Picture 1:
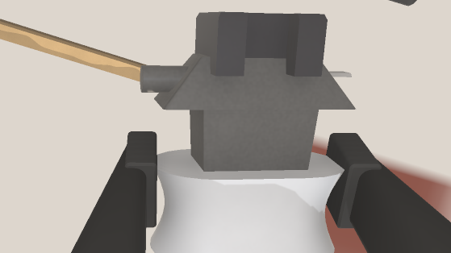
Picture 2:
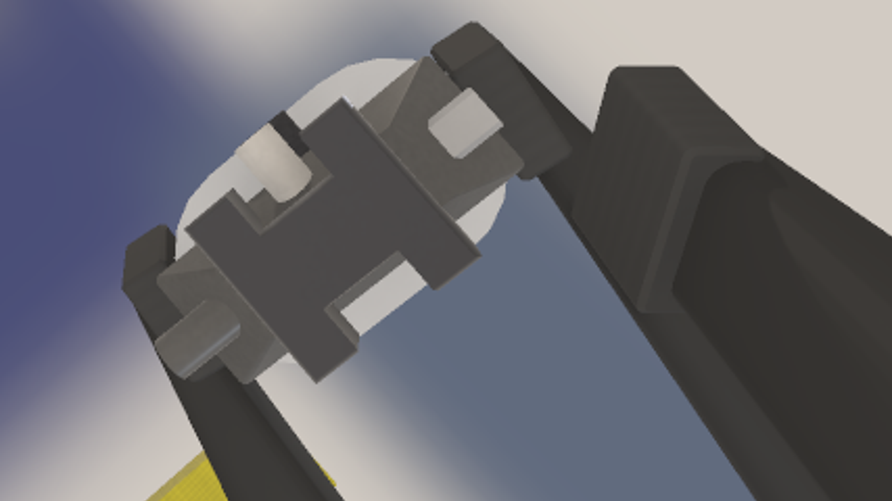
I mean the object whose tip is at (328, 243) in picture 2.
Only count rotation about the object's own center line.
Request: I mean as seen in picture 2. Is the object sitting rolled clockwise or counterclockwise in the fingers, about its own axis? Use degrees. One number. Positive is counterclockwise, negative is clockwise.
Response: 7
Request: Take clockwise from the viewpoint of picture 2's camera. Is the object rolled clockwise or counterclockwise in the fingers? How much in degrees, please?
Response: Counterclockwise, 7°
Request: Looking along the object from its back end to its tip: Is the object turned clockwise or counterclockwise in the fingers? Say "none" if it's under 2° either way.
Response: Clockwise
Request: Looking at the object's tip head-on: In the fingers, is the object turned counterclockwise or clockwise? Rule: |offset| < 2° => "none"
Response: Counterclockwise
